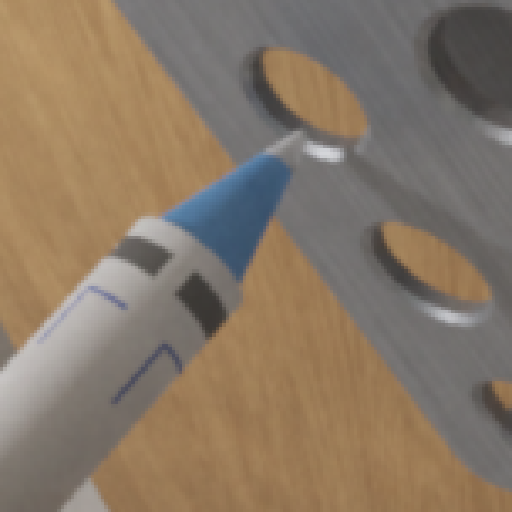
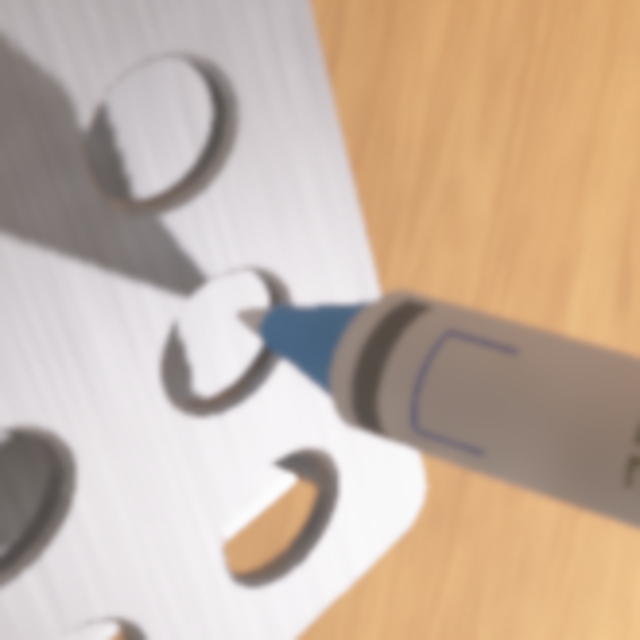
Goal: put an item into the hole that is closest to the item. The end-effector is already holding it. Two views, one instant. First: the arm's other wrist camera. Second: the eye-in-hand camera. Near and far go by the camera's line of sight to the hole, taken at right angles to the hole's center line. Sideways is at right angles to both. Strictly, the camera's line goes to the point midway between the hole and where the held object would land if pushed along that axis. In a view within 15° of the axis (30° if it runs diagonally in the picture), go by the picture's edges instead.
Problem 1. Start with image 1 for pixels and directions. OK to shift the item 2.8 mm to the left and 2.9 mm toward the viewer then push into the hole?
No. Swing the item's back end 2.9 degrees toward the viewer, pivoting on its leading end. Then make that move, and slide it straight in.
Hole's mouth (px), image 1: (301, 104)
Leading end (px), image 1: (303, 134)
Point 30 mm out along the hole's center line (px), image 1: (150, 262)
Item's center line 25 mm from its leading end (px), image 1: (181, 270)
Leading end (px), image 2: (241, 314)
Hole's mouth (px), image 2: (230, 341)
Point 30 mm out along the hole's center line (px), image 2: (411, 417)
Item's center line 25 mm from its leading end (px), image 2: (395, 363)
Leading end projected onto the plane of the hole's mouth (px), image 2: (232, 311)
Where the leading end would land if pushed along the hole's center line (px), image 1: (310, 127)
